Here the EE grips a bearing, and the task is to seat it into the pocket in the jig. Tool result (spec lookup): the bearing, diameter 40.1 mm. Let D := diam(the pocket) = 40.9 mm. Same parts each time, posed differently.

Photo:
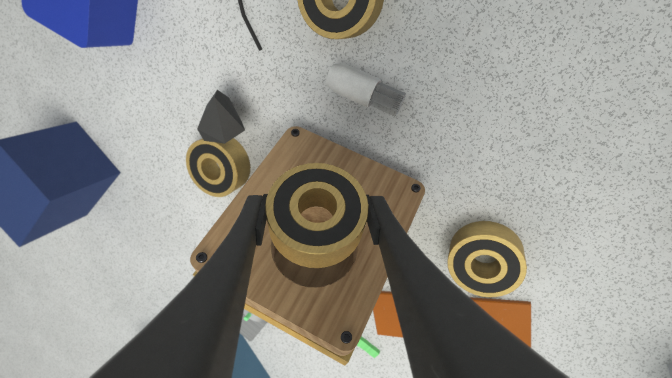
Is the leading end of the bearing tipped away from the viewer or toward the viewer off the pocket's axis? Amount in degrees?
0 degrees
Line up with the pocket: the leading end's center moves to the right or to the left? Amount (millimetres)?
0.0 mm
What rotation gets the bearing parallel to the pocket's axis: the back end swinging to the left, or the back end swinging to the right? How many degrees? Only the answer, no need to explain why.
0 degrees
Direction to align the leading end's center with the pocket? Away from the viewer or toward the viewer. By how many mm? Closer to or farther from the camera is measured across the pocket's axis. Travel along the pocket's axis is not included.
0.0 mm
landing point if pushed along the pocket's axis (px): [314, 244]

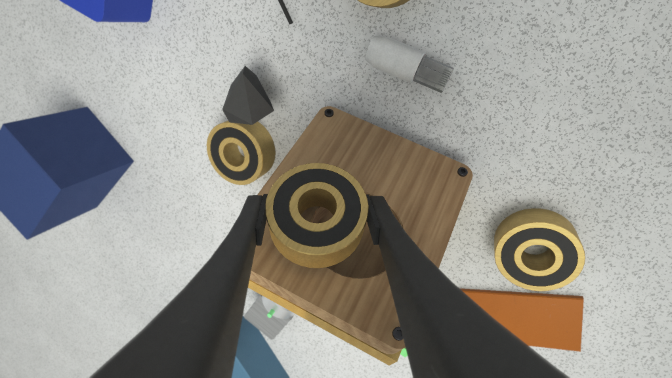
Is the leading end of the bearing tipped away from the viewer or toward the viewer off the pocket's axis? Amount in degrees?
1 degree away
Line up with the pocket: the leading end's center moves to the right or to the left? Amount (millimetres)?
17.9 mm right
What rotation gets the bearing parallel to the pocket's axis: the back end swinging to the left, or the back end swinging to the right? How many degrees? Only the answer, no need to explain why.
1 degree right
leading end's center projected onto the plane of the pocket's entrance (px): [316, 227]

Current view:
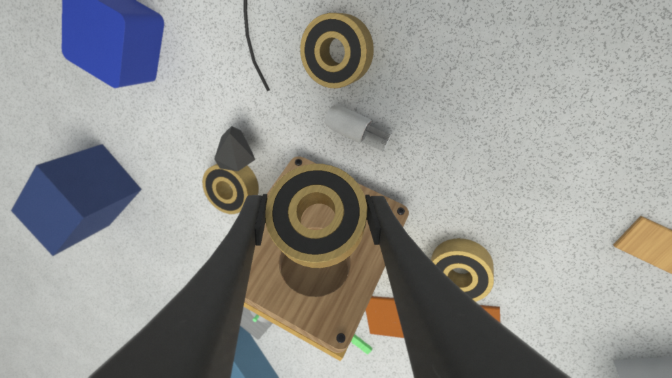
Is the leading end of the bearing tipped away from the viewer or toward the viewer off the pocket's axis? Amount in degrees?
11 degrees away
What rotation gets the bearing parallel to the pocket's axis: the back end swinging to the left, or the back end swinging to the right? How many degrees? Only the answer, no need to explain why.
5 degrees right
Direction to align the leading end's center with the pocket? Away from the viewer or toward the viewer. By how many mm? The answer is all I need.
3.5 mm away
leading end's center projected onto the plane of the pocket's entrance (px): [314, 266]

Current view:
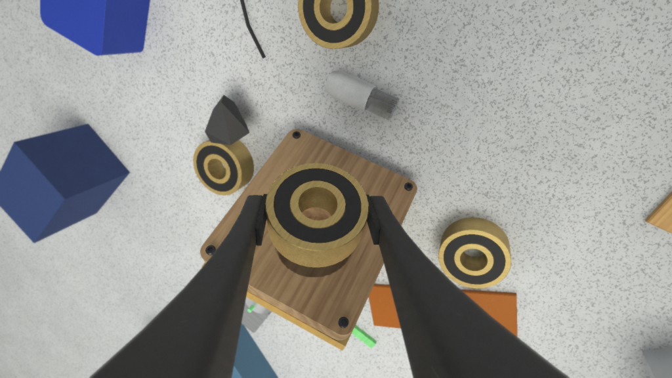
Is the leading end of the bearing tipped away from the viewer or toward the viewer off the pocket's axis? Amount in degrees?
4 degrees toward
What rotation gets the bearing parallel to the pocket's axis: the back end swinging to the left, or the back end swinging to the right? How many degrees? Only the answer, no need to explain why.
1 degree left
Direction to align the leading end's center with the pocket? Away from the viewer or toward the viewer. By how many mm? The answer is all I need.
8.8 mm away
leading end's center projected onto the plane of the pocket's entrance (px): [313, 254]

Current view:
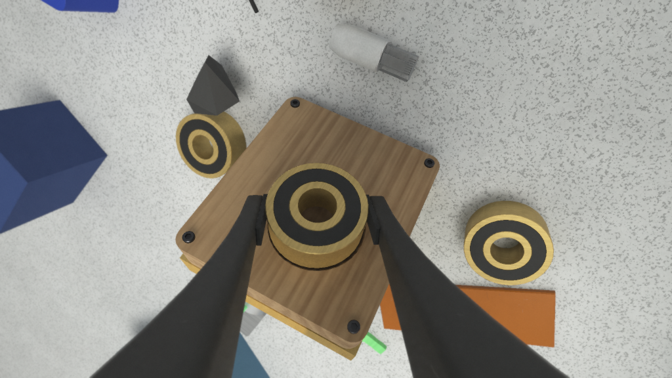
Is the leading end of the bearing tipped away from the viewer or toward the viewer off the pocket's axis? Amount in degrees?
0 degrees
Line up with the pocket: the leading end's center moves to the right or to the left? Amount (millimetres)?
0.3 mm right
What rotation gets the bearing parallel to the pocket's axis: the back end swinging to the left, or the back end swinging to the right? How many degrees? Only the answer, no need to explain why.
0 degrees
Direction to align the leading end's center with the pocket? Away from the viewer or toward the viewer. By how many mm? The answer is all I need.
0.0 mm
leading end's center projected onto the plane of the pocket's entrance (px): [316, 223]
